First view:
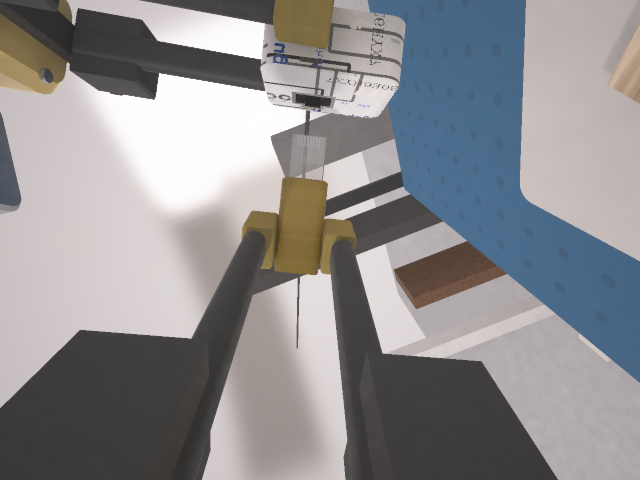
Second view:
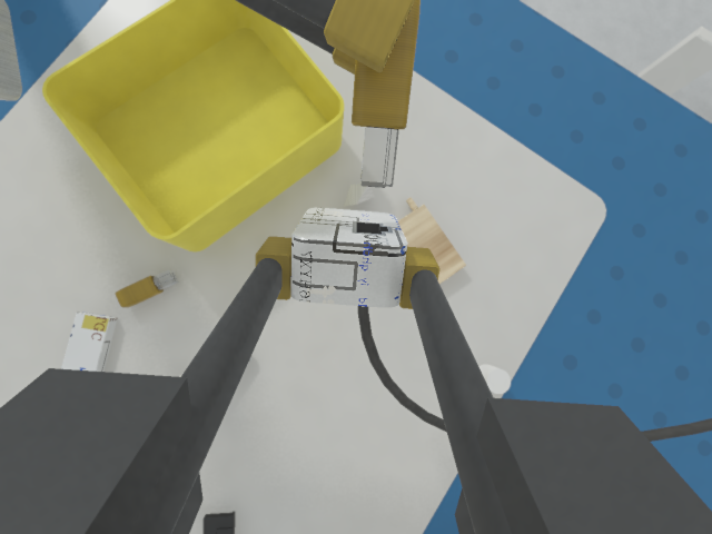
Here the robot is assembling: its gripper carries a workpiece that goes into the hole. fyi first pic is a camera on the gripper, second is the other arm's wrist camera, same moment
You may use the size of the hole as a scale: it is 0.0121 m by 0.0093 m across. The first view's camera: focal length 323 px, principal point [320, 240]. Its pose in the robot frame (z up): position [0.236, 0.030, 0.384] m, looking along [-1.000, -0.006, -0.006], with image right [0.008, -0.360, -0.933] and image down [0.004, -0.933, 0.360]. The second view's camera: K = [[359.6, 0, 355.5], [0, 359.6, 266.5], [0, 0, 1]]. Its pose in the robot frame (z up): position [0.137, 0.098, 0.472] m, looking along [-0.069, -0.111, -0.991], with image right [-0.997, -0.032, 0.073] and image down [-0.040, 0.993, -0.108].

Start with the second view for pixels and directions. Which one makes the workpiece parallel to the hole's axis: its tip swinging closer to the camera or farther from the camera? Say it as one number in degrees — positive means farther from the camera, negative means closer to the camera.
0
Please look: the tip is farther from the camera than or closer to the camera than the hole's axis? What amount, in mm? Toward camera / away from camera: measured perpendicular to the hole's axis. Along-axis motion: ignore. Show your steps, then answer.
The second view: tip at [372, 184], hole at [368, 228]
The first view: tip at [309, 137], hole at [313, 100]
Let g be the gap along the axis, d the offset away from the second view's camera, and s the offset to the right in the second view
s ≈ 0.0 mm
In the second view it looks 12.3 mm out along the axis: 0.97 g + 0.24 d = 12.3
In the first view it looks 0.0 mm across the axis (right is positive): 1.0 d - 0.05 s = 0.0
Solving: g = 12.7 mm, d = 0.0 mm
Final answer: 0.0 mm
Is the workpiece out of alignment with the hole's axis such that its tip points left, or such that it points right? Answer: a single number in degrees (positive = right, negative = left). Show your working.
Tip at [372, 184]
20 mm back along its center line: [379, 107]
If it were straight, that would be at [379, 107]
The difference has a component of 0.0 px left
At about 3.8 px/mm, that's 0.0 / 3.8 = 0.0 mm
Its tail end leans asin(0.0 / 20) = 0° that way
Final answer: 0
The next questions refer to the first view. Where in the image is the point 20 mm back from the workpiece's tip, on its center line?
[303, 196]
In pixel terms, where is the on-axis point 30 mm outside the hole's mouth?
[304, 188]
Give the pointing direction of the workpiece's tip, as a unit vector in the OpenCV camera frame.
[0.10, -0.99, -0.02]
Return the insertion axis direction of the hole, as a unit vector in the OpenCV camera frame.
[0.10, -0.99, -0.02]
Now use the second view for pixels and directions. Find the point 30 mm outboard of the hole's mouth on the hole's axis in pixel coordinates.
[378, 118]
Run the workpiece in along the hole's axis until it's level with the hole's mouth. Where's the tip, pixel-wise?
[368, 228]
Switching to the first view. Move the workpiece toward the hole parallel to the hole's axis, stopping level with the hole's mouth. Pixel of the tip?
[313, 100]
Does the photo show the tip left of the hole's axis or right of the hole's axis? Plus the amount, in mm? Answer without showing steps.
0.0 mm
